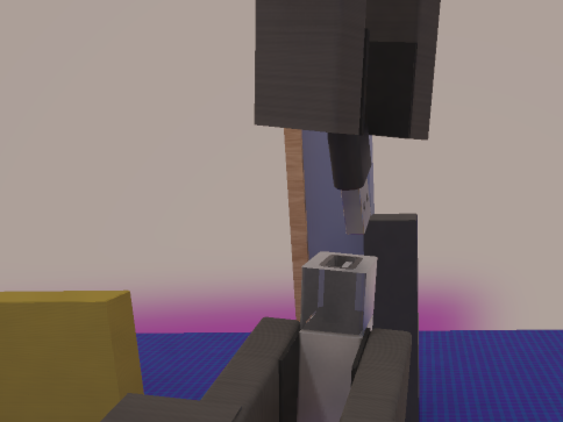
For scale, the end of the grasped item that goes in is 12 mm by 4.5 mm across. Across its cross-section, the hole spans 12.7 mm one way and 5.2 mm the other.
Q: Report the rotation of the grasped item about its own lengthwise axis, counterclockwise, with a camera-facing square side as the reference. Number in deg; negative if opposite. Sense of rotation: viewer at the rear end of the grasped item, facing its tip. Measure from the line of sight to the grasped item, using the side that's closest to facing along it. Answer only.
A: -11
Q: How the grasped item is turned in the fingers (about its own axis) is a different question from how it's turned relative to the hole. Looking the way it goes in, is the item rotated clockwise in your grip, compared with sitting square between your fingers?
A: No
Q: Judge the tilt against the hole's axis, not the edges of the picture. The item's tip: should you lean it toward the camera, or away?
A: toward
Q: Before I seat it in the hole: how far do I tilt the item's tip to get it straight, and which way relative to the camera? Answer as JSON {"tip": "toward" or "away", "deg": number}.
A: {"tip": "toward", "deg": 16}
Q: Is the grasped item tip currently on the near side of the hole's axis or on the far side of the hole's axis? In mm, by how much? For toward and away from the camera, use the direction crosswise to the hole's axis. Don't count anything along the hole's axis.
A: far side, 25.8 mm
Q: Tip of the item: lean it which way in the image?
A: Left
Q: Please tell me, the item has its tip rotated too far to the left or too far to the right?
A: Too far to the right.
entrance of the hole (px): (341, 261)
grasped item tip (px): (359, 224)
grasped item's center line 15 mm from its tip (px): (352, 164)
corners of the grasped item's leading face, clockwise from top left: (353, 214), (371, 214), (364, 234), (346, 235)
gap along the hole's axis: 4.7 mm
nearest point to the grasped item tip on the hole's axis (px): (343, 239)
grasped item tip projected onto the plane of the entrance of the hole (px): (357, 243)
